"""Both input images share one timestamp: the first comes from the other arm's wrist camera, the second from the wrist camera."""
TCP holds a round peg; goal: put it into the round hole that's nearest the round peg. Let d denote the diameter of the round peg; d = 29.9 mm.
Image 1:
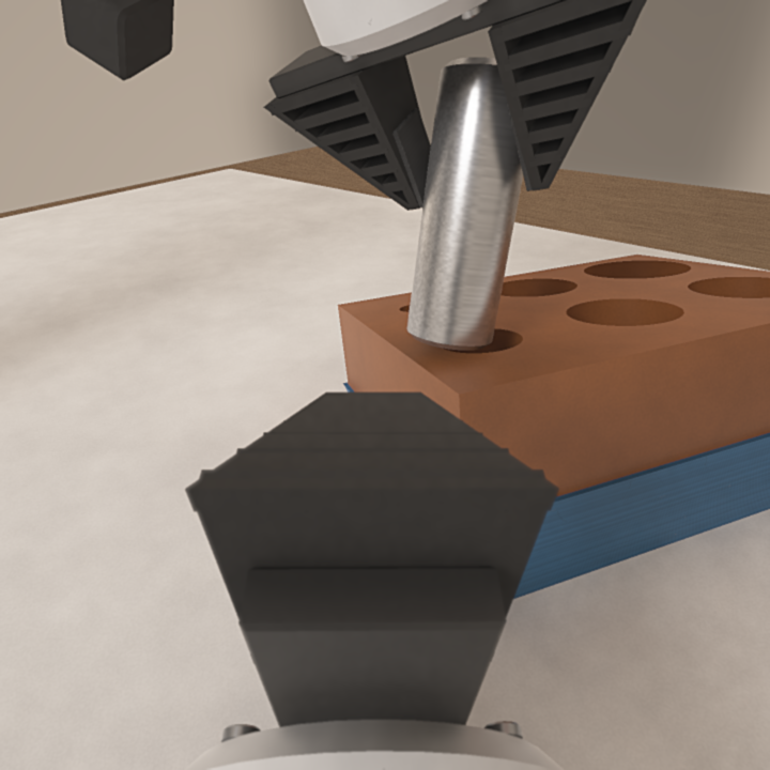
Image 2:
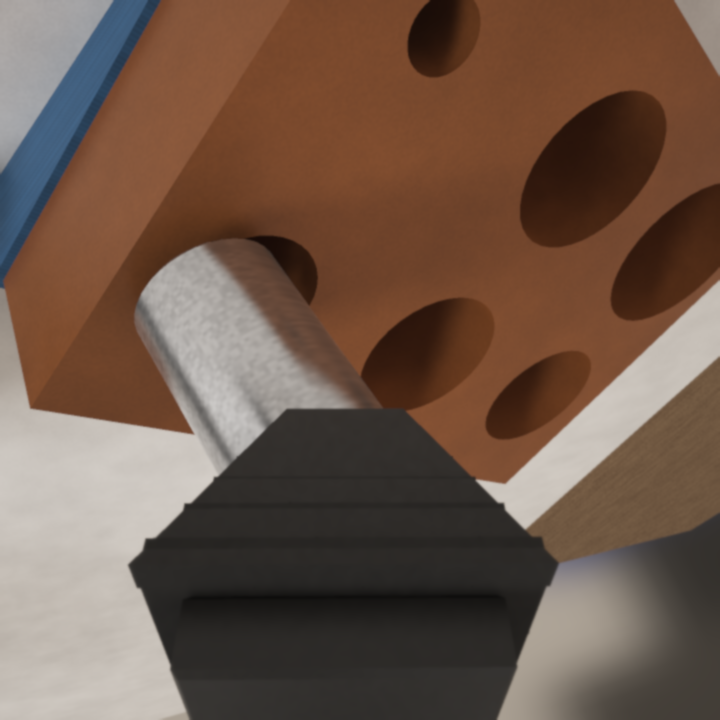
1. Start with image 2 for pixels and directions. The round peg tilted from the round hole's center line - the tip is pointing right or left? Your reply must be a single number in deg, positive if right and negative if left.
-5

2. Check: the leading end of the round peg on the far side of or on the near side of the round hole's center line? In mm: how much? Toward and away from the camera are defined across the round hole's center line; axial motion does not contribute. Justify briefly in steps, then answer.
Image 2: tip at (204, 290), round hole at (252, 295)
Image 1: tip at (448, 339), round hole at (479, 340)
Let g be the gap along the axis, d the offset away from image 2's camera, and s the offset to the right in image 2
s ≈ -8.1 mm
In image 2 it looks -5.3 mm out along the axis: 0.7 g + 0.72 d + 0.03 s = -5.3
In image 1 it looks 0.8 mm out along the axis: 0.96 g - 0.04 d + 0.29 s = 0.8
Solving: g = 2.9 mm, d = -9.8 mm
Answer: near side, 9.8 mm

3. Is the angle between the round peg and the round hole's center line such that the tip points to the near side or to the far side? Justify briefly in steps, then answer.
If it were straight, the round peg would be seen about 42° from end-on
It's seen about 53° from end-on
Its back end leans 53 - 42 = 11° to the far side, so its tip points to the near side
Answer: near side
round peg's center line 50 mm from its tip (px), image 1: (472, 188)
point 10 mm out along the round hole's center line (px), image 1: (478, 312)
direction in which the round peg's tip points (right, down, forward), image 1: [-0.11, 0.94, 0.34]
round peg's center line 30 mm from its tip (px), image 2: (278, 406)
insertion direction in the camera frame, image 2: [-0.43, -0.67, 0.60]
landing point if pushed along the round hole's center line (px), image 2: (199, 281)
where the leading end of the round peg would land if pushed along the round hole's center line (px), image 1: (448, 347)
